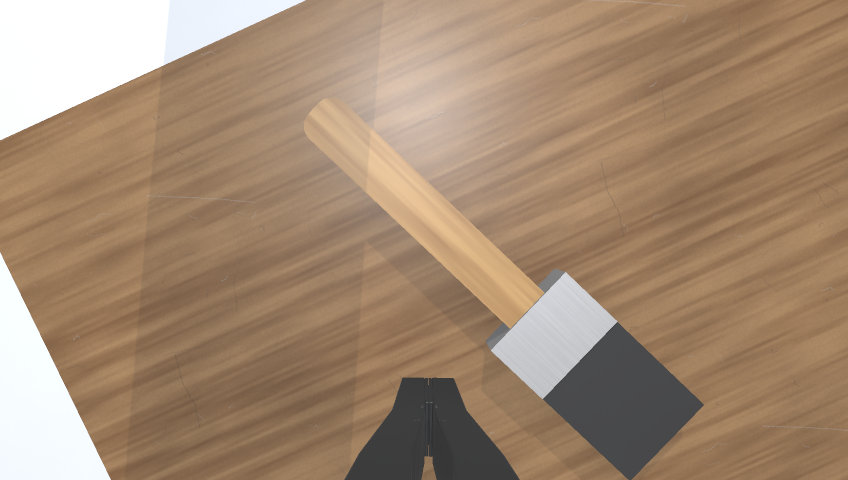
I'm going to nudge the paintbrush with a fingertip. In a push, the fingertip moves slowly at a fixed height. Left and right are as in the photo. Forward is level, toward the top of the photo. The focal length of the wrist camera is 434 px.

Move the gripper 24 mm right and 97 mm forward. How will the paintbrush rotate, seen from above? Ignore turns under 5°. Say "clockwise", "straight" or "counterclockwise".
clockwise
